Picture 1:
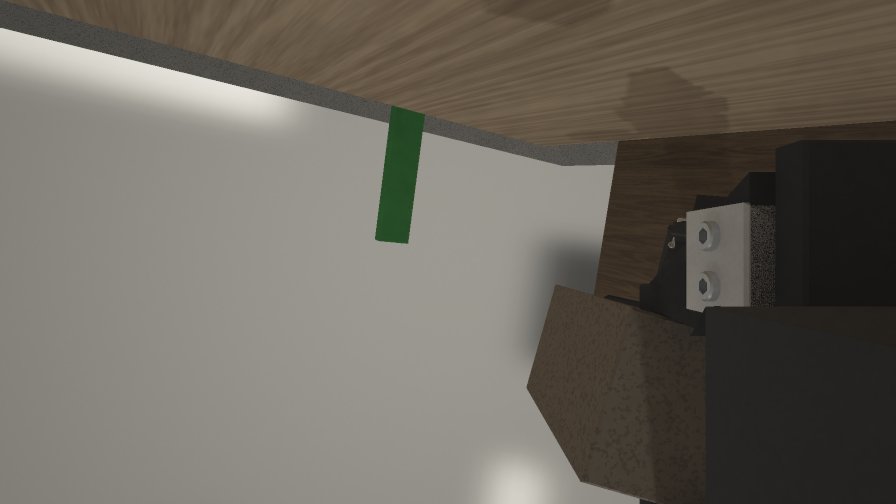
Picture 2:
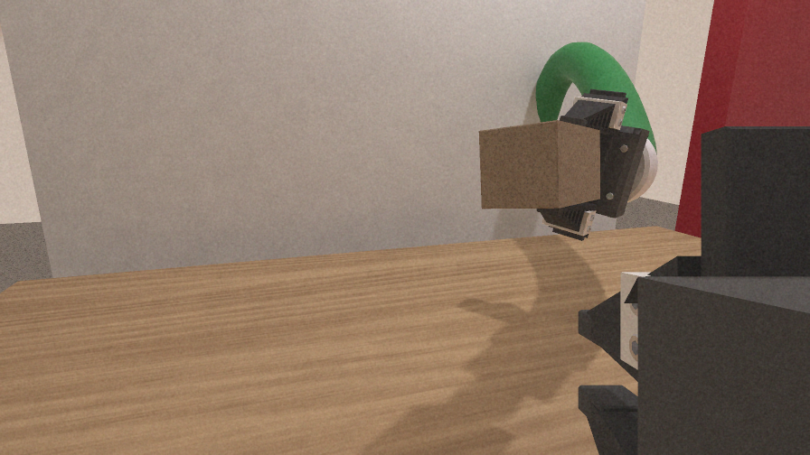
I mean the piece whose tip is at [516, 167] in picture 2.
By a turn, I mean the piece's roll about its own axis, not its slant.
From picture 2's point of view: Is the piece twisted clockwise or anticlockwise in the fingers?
Anticlockwise

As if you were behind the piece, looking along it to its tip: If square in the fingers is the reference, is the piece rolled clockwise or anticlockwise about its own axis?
Clockwise
